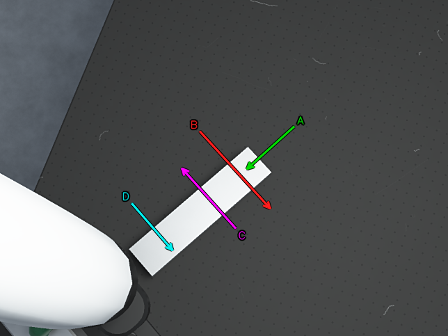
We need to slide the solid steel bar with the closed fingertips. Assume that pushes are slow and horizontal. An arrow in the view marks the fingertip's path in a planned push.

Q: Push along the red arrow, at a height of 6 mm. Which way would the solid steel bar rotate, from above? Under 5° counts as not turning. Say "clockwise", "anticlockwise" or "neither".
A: clockwise
